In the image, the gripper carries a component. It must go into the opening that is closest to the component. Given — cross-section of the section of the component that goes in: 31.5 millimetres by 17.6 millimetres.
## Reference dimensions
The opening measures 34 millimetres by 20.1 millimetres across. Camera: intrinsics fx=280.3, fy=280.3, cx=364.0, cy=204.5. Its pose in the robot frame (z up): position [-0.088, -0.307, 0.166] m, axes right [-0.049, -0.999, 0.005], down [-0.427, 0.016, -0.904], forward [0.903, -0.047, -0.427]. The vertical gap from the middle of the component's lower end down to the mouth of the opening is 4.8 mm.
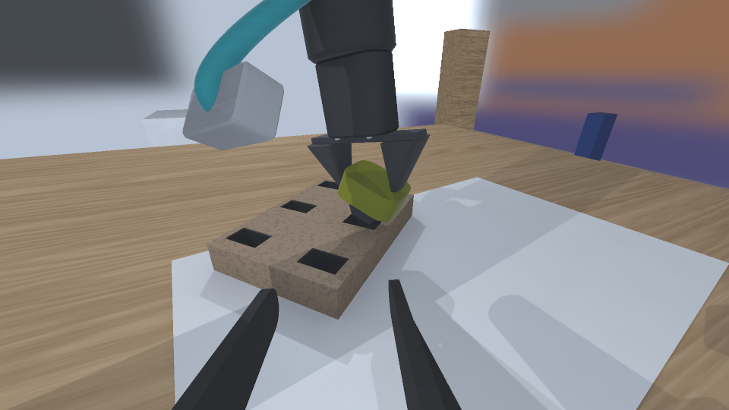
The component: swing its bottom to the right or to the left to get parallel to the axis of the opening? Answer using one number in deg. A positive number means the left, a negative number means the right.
-19
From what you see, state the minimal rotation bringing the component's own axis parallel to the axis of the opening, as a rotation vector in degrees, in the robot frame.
[-18, 10, 0]
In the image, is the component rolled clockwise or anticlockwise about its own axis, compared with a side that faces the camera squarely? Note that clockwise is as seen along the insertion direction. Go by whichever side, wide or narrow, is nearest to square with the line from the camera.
Clockwise
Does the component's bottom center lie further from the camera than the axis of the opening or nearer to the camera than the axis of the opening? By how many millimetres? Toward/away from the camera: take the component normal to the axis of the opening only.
0.3 mm further
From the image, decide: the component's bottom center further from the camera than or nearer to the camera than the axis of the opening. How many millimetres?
0.3 mm further
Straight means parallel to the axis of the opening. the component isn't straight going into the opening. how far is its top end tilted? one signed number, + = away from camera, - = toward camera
-10°
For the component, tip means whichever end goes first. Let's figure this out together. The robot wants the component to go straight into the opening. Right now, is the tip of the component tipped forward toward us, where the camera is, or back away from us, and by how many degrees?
Back away from us, 10 degrees.
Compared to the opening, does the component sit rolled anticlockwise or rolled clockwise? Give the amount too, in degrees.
1° clockwise
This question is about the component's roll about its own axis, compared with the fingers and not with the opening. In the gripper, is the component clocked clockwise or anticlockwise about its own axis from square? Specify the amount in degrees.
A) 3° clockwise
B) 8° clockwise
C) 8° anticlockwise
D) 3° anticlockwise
C
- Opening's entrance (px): x=362, y=221
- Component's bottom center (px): x=362, y=216
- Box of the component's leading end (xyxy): [351, 209, 373, 224]
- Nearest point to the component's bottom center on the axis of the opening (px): x=362, y=217
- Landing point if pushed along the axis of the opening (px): x=362, y=221
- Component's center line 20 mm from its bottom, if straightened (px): x=362, y=198
